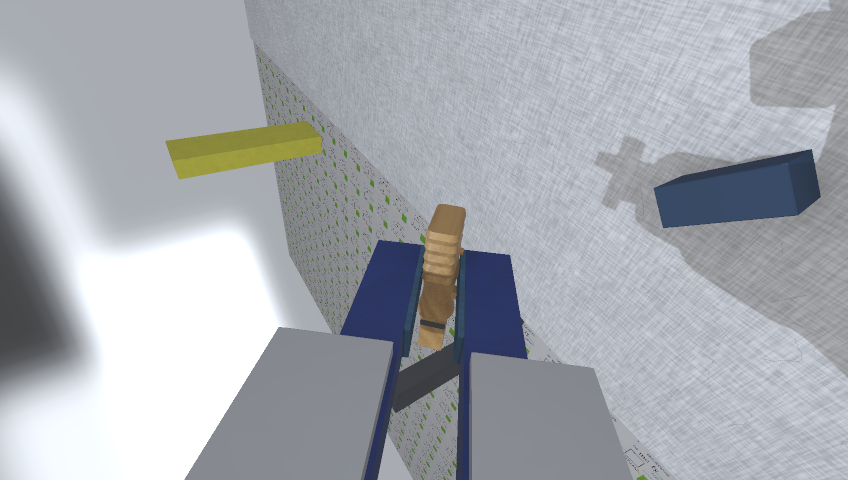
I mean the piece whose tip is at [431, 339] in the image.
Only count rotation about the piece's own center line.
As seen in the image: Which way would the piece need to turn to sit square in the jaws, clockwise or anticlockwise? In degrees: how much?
Anticlockwise, 6°
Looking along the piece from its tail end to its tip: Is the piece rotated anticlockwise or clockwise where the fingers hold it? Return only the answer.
Clockwise
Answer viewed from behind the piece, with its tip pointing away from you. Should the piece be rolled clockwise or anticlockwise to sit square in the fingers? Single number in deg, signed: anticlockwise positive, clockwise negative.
6
